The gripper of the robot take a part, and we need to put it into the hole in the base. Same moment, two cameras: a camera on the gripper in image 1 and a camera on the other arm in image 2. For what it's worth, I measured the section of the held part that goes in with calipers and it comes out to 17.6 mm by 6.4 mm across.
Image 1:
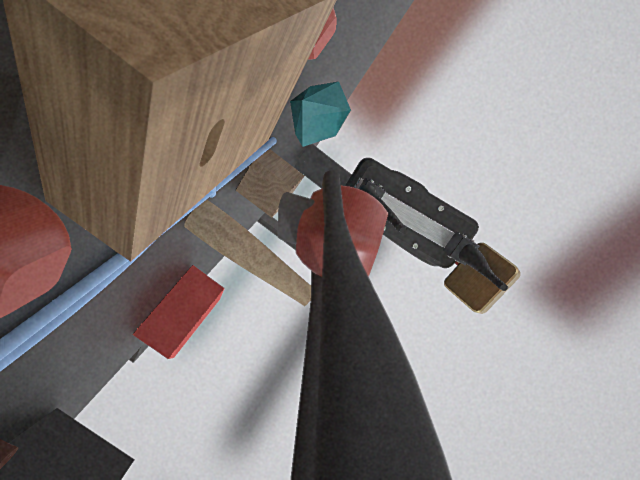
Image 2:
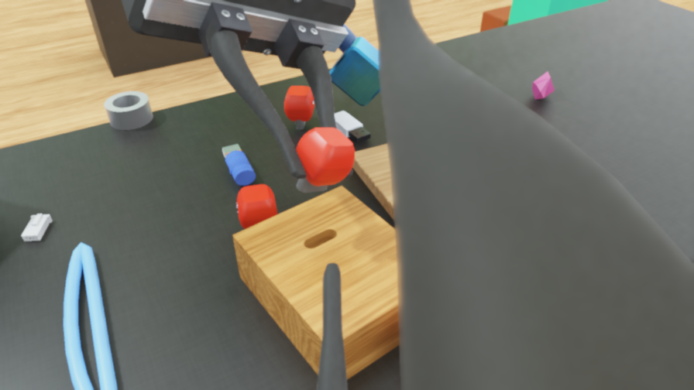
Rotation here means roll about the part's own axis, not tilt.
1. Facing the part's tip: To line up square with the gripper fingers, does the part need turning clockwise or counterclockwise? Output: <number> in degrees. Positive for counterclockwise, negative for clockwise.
5

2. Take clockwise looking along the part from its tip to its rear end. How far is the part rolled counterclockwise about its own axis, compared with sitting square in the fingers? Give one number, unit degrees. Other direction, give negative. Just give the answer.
-5
